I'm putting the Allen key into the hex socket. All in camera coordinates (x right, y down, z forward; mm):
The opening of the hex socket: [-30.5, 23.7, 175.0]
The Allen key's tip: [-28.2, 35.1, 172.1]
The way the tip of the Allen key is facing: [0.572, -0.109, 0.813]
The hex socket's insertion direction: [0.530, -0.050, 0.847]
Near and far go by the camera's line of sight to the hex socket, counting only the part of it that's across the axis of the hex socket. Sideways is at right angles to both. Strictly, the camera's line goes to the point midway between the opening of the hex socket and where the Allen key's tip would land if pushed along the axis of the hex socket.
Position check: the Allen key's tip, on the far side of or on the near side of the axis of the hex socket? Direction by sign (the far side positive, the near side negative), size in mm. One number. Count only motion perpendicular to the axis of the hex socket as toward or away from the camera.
0

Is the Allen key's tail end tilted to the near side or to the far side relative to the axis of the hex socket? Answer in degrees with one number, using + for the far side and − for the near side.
4

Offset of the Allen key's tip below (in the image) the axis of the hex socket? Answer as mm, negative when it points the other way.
12

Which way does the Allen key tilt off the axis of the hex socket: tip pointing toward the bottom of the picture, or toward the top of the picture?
up
